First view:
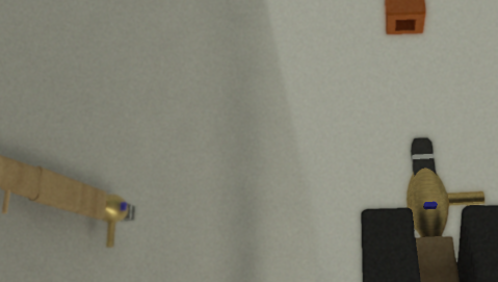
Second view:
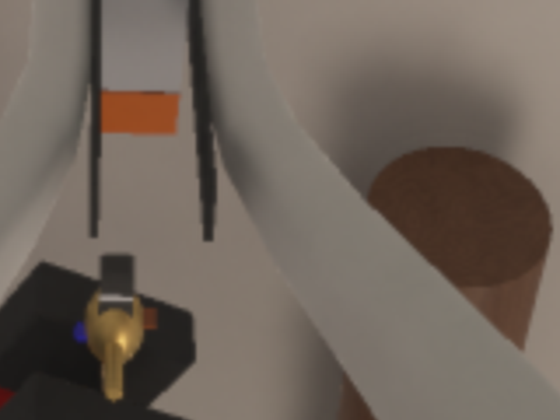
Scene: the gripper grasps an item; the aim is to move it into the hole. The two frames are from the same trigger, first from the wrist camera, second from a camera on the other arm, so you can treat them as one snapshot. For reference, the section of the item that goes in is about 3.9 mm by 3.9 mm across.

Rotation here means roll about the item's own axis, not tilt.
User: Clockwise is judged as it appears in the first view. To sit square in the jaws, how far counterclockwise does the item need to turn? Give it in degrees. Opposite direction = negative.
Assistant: 0
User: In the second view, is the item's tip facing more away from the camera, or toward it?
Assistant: Toward
